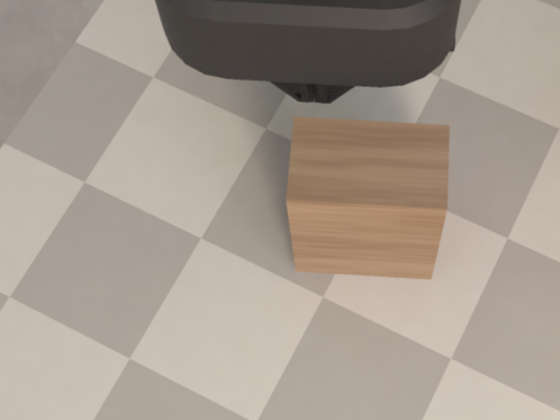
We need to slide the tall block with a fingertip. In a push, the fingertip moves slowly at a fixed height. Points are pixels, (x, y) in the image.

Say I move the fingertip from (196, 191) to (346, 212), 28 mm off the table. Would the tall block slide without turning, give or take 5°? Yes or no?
Yes
